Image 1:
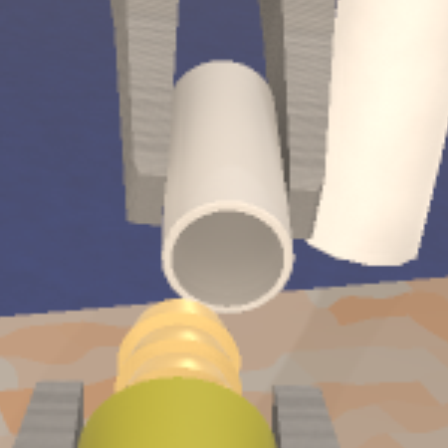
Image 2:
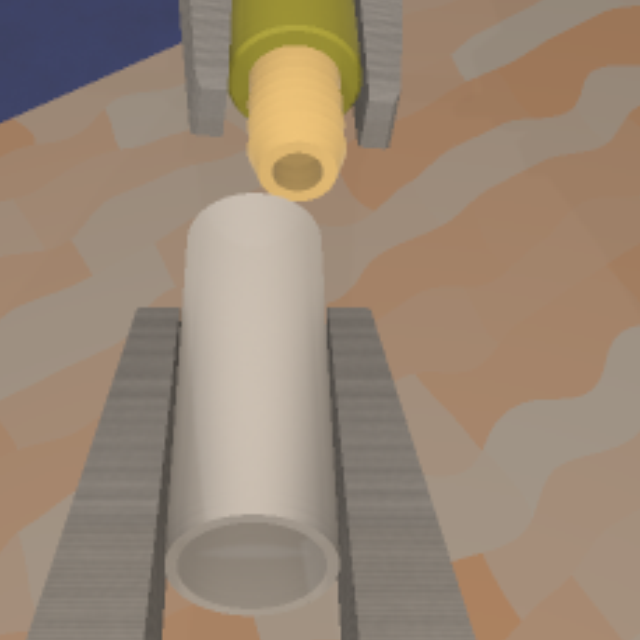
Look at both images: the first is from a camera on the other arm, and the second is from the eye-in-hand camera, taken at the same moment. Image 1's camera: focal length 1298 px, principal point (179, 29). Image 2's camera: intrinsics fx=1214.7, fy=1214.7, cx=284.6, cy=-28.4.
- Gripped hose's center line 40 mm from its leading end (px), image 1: (221, 113)
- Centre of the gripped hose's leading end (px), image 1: (227, 259)
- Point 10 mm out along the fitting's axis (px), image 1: (180, 287)
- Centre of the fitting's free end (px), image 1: (179, 338)
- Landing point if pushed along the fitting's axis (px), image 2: (254, 161)
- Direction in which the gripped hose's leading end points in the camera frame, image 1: [-0.01, 0.39, -0.92]
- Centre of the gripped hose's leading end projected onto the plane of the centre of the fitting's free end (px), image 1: (230, 329)
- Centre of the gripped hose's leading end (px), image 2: (254, 241)
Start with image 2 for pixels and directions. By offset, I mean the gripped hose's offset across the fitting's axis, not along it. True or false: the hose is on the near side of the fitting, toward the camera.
True
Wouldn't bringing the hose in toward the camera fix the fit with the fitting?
No
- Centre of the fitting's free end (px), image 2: (297, 172)
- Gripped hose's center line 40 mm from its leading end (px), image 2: (252, 554)
